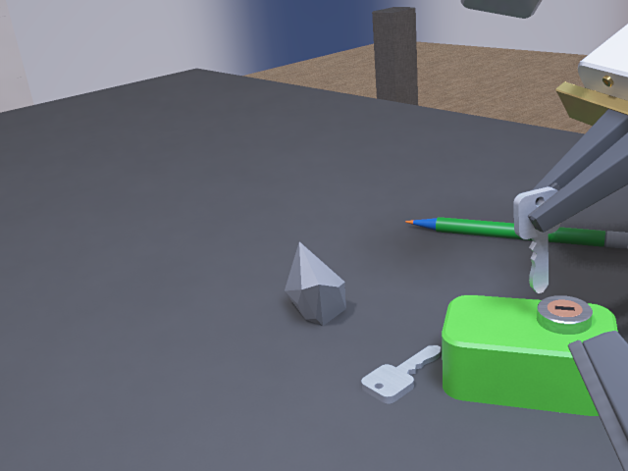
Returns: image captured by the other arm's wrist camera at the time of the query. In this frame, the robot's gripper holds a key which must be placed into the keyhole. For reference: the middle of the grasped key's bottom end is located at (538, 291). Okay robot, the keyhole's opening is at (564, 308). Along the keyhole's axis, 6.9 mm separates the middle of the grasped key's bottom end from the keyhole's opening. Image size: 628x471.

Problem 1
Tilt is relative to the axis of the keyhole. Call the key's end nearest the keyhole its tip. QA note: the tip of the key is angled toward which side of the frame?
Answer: Right

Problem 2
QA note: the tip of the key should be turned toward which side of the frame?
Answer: Left

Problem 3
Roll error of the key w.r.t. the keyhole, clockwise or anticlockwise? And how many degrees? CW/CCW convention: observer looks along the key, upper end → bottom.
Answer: 33° anticlockwise

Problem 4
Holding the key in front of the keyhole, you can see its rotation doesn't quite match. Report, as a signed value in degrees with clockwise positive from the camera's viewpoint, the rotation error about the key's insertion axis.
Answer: -33 degrees

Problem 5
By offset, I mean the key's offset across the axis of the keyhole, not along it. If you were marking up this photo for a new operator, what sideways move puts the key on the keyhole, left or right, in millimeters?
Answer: Right, 10 mm

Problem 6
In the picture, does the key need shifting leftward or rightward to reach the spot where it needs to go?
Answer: It needs shifting rightward.
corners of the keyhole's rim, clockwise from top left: (554, 305), (574, 307), (574, 310), (554, 309)
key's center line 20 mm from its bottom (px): (537, 247)
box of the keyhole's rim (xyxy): [554, 305, 574, 310]
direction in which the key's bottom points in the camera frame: [0.15, 0.91, 0.39]
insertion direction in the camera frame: [0.09, 0.90, 0.42]
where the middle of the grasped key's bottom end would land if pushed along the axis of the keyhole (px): (537, 306)
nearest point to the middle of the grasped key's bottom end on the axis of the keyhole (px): (565, 293)
